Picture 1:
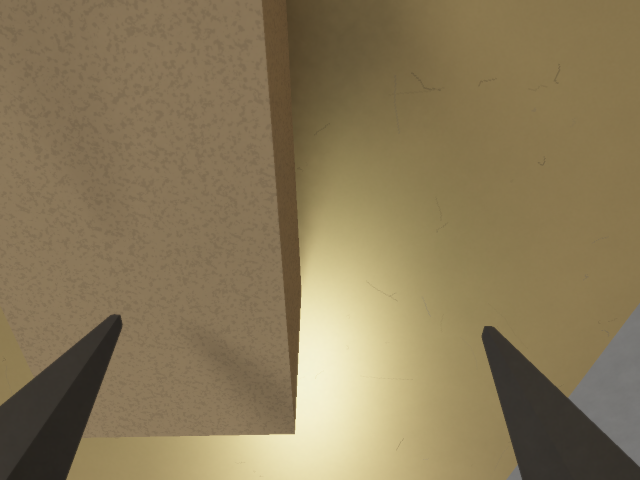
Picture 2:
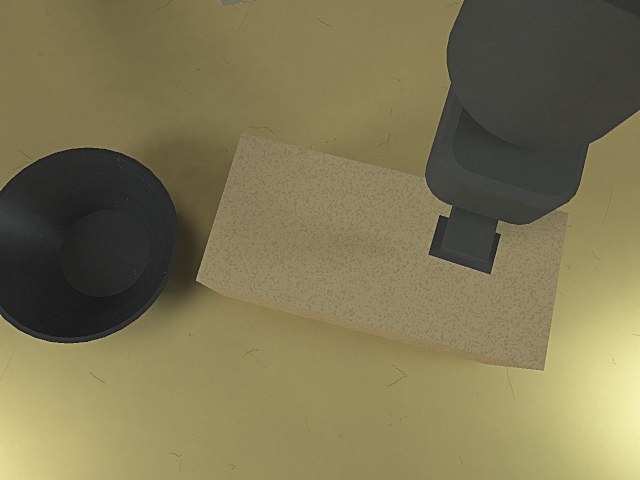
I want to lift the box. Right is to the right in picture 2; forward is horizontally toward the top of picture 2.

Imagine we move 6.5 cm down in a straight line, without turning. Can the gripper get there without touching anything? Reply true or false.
false
